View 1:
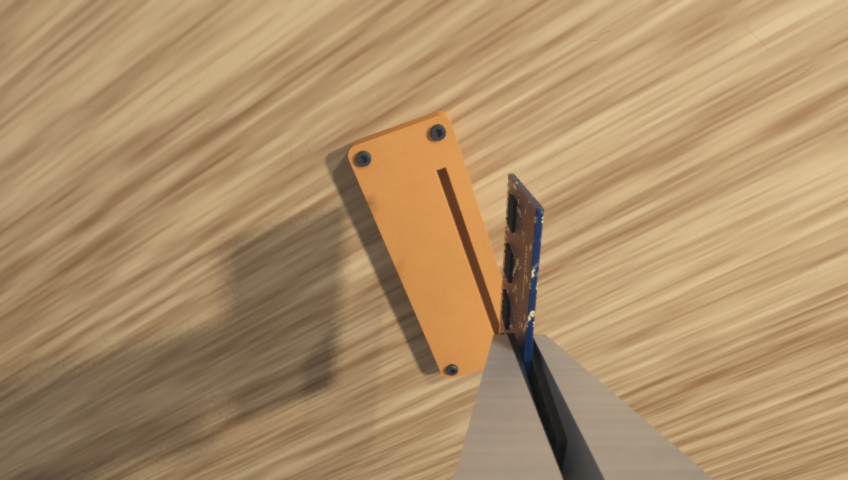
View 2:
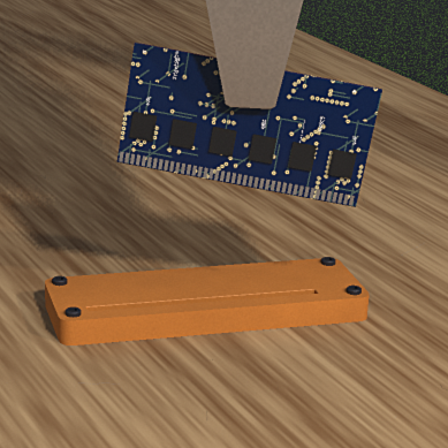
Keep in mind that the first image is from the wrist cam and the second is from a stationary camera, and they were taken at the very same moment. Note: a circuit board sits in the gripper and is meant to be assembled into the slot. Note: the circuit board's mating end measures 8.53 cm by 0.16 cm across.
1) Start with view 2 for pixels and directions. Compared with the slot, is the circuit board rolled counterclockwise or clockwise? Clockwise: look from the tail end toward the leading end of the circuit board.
Clockwise
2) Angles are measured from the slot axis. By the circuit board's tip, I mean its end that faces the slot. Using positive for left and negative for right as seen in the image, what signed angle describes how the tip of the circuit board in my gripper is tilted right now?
8°
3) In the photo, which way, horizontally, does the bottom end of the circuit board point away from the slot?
Left
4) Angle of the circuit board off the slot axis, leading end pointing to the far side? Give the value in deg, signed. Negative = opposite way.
-2
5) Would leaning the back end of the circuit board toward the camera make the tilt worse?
No
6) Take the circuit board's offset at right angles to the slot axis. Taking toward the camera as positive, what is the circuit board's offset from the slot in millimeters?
4.7 mm
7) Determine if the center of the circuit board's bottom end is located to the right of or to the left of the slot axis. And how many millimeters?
10.0 mm right
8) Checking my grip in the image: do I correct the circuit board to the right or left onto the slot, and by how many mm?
Left, 10.0 mm
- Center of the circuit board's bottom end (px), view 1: (502, 307)
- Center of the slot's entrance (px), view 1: (473, 265)
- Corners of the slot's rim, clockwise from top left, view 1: (435, 170), (445, 167), (505, 343), (497, 345)
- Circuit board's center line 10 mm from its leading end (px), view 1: (507, 322)
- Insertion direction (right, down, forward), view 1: [0.00, -0.43, 0.90]
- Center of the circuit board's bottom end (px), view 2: (236, 184)
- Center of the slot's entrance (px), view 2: (204, 299)
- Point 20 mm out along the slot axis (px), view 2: (205, 249)
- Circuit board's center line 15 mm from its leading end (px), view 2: (244, 142)
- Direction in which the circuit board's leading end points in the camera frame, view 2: [-0.17, 0.88, 0.44]
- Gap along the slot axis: 46.6 mm
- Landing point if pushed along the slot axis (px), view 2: (231, 305)
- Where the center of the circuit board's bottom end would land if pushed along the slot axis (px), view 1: (485, 242)
